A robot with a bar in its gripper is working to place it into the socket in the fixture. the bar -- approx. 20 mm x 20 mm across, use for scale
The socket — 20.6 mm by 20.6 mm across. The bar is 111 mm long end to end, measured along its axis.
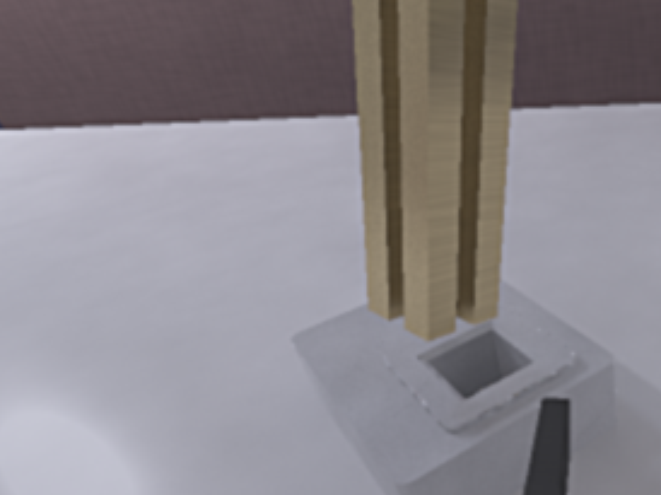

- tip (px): (434, 313)
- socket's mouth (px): (478, 356)
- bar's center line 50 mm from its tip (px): (435, 65)
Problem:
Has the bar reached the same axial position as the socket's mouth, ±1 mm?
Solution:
no
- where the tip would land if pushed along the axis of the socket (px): (453, 382)
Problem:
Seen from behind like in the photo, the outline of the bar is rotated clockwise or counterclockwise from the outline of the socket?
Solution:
counterclockwise
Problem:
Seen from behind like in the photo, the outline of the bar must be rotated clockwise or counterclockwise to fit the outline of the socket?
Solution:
clockwise
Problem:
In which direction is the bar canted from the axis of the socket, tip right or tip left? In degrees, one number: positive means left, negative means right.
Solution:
14
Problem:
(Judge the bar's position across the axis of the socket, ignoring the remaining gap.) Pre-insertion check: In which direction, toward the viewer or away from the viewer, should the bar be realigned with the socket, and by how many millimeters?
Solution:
Away from the viewer, 8 mm
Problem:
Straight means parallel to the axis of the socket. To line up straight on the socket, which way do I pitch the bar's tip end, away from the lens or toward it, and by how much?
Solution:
Away from the lens, 7°
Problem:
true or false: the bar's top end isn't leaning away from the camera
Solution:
false
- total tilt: 16°
